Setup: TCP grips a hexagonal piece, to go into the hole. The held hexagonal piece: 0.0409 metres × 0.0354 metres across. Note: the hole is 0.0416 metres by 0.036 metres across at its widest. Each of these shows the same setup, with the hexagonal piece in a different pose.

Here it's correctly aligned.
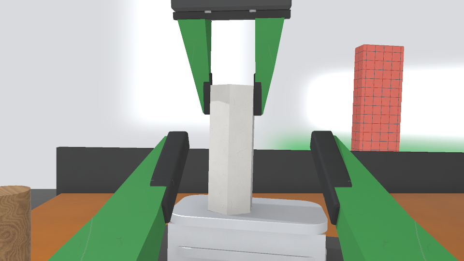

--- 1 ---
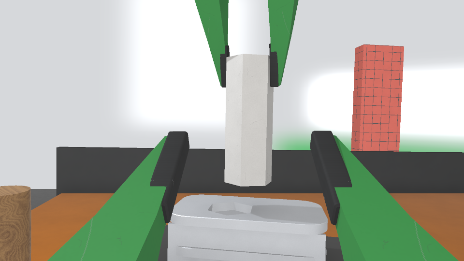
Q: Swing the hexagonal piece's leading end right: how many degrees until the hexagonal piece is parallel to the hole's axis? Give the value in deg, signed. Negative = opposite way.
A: 0
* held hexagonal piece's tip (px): [248, 181]
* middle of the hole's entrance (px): [230, 208]

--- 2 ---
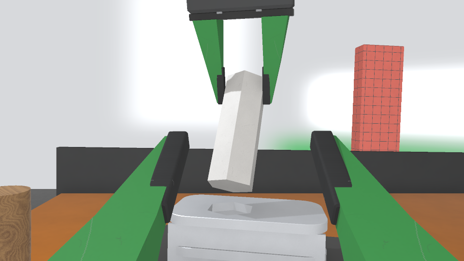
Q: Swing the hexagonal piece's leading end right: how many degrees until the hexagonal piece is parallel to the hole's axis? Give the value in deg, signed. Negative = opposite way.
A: 8
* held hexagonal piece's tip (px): [230, 186]
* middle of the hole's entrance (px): [230, 208]

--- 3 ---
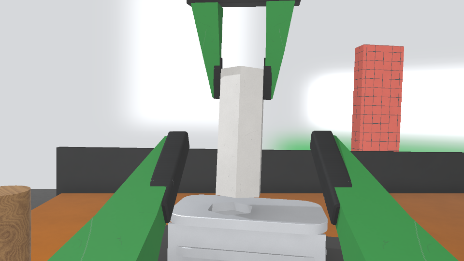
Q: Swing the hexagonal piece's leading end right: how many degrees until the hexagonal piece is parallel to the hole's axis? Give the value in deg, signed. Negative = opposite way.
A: 1
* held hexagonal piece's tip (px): [238, 194]
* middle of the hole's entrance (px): [230, 208]

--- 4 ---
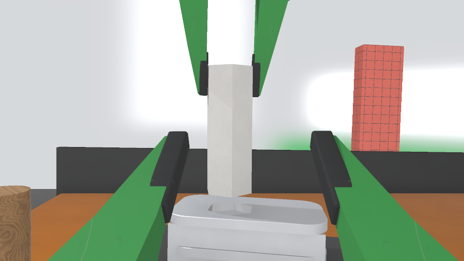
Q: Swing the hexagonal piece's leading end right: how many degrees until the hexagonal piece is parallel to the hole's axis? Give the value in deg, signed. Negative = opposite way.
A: -1
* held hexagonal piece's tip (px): [228, 190]
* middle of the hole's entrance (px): [230, 208]

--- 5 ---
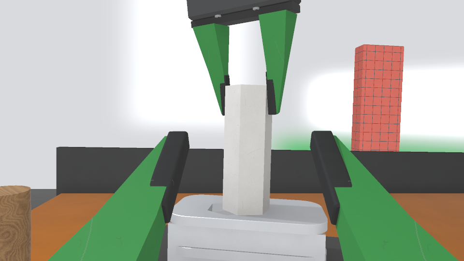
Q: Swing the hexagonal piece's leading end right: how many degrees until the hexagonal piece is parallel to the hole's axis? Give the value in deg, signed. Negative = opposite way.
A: 0
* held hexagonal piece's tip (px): [246, 208]
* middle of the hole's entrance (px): [230, 208]

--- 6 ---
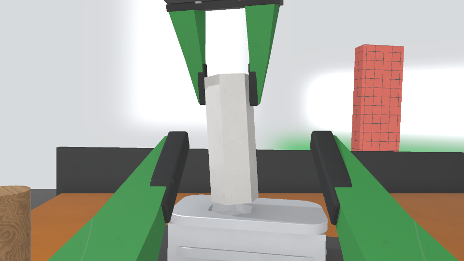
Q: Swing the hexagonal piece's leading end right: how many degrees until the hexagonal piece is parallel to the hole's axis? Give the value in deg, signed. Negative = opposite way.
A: -5
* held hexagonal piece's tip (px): [235, 199]
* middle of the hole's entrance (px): [230, 208]

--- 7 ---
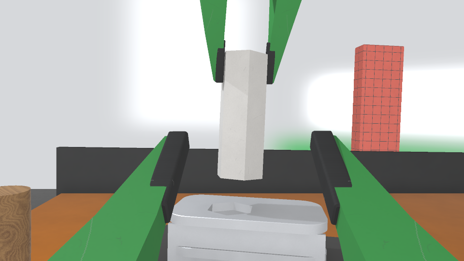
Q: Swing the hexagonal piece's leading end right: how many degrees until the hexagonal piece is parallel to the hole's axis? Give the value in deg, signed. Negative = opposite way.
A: 1
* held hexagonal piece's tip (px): [239, 176]
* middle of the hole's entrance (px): [230, 208]
